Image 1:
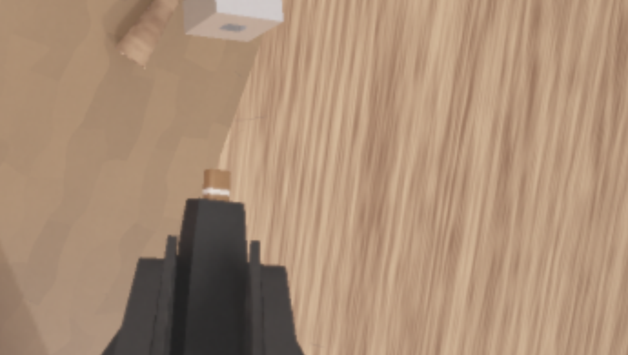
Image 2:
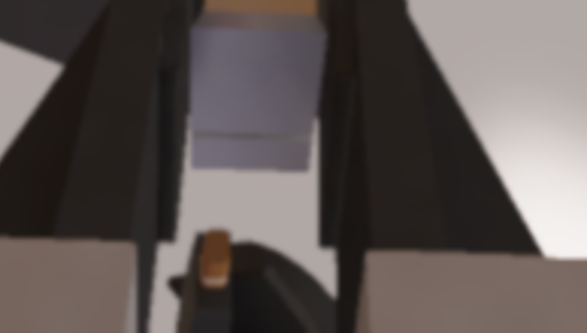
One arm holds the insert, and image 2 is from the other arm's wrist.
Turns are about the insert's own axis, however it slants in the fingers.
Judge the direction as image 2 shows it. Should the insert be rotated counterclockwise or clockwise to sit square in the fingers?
clockwise
